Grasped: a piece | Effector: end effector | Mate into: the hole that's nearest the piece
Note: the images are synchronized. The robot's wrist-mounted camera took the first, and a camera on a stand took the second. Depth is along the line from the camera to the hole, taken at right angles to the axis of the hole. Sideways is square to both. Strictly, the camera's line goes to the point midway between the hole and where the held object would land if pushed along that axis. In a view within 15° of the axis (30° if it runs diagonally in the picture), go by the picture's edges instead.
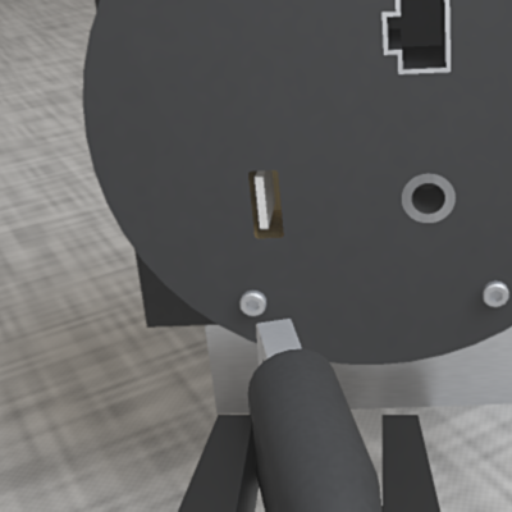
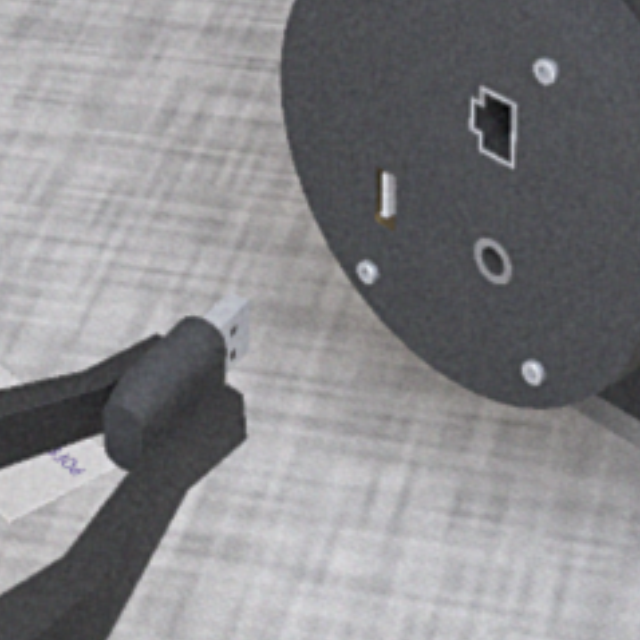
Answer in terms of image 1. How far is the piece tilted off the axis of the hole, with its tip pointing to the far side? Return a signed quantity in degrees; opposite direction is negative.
5

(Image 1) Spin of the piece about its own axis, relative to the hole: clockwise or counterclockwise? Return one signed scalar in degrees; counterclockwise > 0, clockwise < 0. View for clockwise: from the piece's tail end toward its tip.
-3

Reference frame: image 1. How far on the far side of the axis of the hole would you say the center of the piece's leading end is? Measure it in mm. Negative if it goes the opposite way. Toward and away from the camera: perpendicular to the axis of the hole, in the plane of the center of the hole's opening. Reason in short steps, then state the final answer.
Image 1: tip at (275,360), hole at (266,204)
Image 2: tip at (239,321), hole at (385,198)
Let g be the gap along the axis, d the offset away from image 1's camera, and s the offset to the right in image 1
s ≈ 6.9 mm
In image 1 it looks 18.9 mm out along the axis: 0.42 g + 0.91 d - 0.05 s = 18.9
In image 2 it looks 33.4 mm out along the axis: 0.81 g + 0.51 d - 0.28 s = 33.4
Solving: g = 42.7 mm, d = 1.4 mm
So: 1.4

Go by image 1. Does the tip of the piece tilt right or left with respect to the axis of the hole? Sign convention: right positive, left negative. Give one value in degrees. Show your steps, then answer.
Tip at (275,360)
20 mm back along its center line: (306,457)
If it were straight, that would be at (254,462)
The difference has a component of 48.7 px right
At about 9.09 px/mm, that's 48.7 / 9.09 = 5.4 mm
Its tail end leans asin(5.4 / 20) = 16° that way, so its tip points left
So: -16

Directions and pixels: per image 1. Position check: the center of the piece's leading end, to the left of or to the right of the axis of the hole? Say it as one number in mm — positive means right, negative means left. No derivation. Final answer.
6.9
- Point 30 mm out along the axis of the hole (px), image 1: (240,290)
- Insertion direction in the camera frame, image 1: [0.00, -0.37, 0.93]
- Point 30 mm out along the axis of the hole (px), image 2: (267,263)
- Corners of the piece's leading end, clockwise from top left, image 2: (229,290), (250,299), (249,352), (228,343)
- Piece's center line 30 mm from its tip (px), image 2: (147,413)
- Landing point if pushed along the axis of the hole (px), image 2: (408,227)
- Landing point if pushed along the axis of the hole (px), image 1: (303,222)
